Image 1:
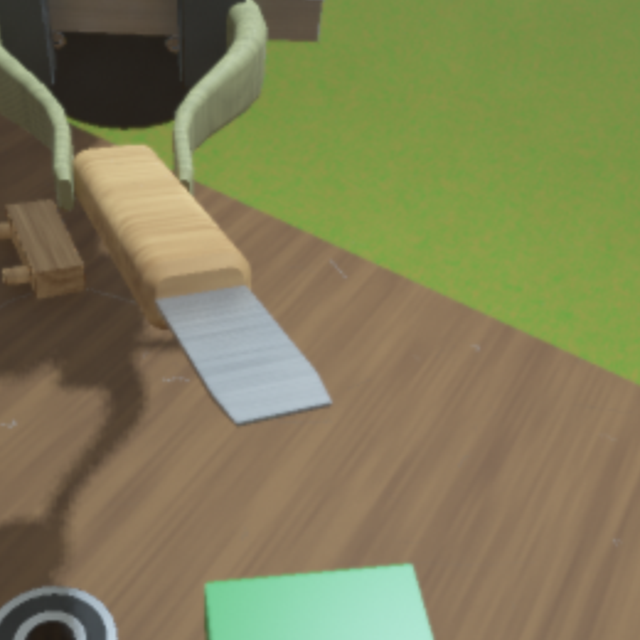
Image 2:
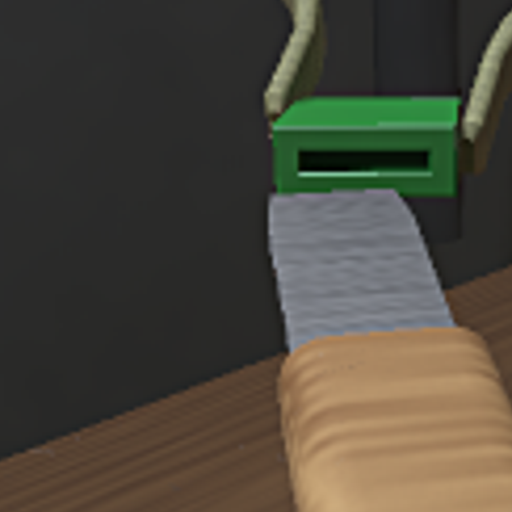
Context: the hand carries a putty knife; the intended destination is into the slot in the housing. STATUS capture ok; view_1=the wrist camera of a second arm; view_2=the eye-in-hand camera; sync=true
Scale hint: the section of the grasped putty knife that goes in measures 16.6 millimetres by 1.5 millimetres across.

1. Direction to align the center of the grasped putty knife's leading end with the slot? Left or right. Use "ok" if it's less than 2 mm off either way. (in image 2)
ok
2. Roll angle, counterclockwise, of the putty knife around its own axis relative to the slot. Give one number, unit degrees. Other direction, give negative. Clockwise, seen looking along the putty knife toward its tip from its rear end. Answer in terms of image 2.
-1
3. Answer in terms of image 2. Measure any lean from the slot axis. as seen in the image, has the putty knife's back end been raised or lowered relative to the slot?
it's been lowered.
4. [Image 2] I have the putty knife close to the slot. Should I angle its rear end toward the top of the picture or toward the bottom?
Top
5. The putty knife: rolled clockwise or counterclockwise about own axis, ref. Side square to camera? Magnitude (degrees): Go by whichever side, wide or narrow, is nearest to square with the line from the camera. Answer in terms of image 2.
Clockwise, 13 degrees
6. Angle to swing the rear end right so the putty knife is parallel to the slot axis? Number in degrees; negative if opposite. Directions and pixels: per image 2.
-12
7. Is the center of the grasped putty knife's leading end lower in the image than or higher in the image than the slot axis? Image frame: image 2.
Higher
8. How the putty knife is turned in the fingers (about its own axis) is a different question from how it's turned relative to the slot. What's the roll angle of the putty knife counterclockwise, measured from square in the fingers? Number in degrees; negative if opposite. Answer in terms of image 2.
-3
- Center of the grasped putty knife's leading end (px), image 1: (285, 414)
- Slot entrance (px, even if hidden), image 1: (306, 591)
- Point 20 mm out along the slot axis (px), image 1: (282, 465)
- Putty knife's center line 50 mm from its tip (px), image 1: (185, 273)
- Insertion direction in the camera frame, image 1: [0.17, 0.81, -0.57]
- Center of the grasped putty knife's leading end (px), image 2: (332, 194)
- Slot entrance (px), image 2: (365, 162)
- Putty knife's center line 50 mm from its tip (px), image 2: (401, 441)
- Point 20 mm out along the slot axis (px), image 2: (352, 190)
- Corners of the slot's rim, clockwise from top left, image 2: (300, 152), (429, 151), (430, 171), (301, 172)
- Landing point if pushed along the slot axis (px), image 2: (354, 154)
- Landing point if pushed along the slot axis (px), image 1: (319, 586)
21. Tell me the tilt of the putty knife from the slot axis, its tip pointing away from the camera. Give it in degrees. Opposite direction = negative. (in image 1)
-13
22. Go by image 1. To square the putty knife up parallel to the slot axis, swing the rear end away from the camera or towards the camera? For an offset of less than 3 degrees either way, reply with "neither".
Towards
